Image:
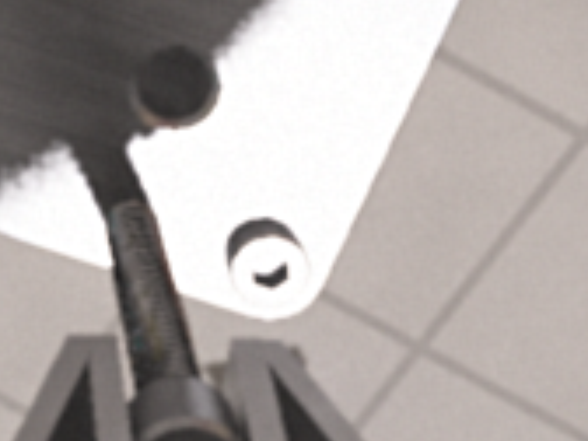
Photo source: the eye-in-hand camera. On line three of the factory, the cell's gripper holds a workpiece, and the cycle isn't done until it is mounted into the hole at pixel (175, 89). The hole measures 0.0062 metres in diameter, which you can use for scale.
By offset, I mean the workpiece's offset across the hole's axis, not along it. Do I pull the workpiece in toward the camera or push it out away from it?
Pull it in toward the camera, 11.0 mm.
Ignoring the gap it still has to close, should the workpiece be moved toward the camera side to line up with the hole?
Yes
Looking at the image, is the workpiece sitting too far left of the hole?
Yes
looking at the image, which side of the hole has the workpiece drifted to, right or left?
left
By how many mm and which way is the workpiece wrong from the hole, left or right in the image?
6.3 mm left
